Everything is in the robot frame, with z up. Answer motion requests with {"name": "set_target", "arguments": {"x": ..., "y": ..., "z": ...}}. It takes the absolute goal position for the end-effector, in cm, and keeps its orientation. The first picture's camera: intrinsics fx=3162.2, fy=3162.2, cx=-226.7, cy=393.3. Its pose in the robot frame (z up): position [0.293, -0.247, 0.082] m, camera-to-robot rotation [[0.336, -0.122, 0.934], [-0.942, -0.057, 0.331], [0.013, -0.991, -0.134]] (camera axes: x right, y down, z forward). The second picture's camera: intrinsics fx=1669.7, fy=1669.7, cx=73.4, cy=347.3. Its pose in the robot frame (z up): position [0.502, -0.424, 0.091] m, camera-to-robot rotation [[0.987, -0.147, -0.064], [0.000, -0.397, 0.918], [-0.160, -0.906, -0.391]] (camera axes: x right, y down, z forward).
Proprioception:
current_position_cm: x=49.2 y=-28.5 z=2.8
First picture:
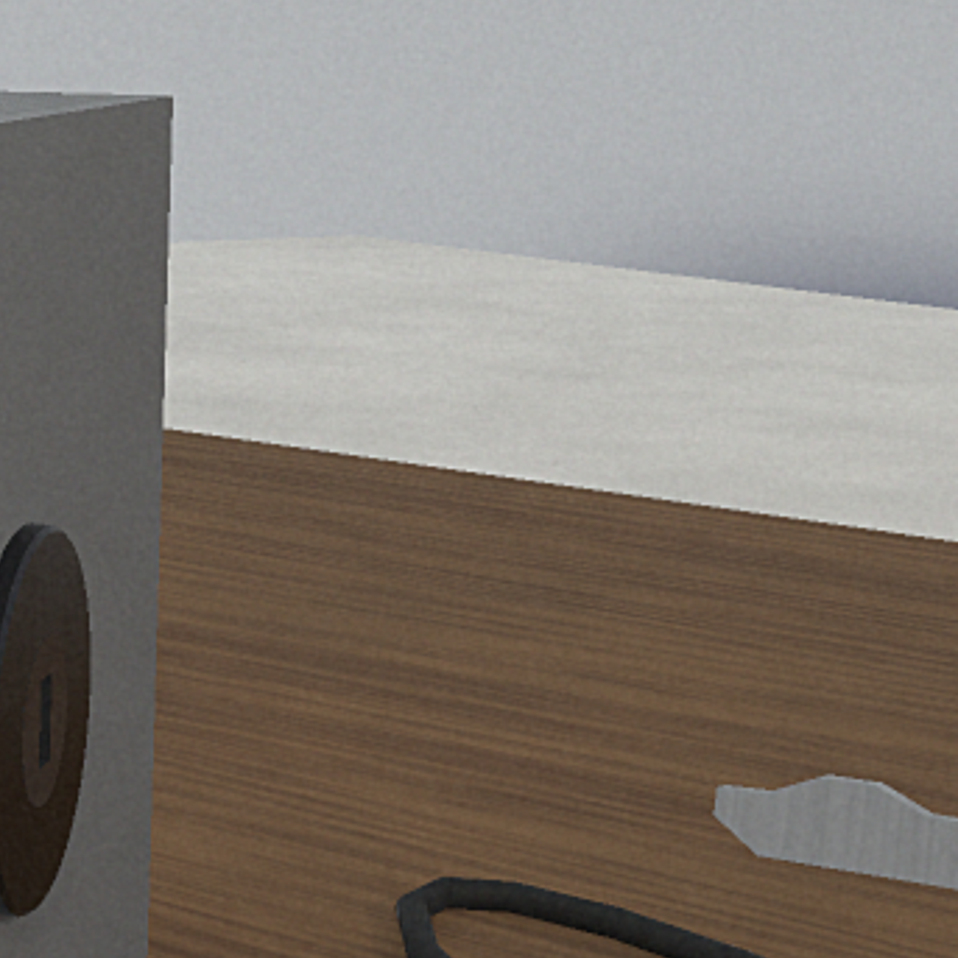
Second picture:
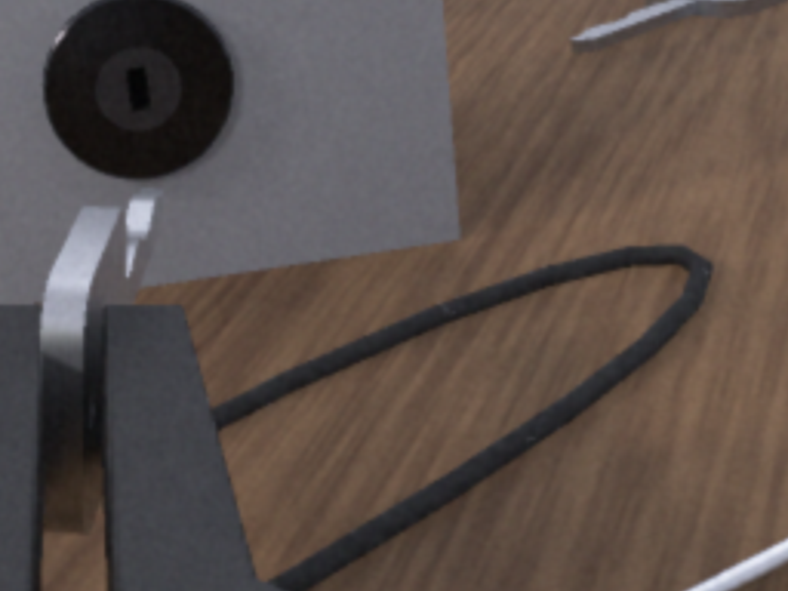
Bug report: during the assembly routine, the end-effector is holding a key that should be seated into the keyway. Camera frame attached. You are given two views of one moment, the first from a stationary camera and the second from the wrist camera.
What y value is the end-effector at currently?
-28.5
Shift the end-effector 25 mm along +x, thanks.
{"name": "set_target", "arguments": {"x": 51.7, "y": -28.5, "z": 2.8}}
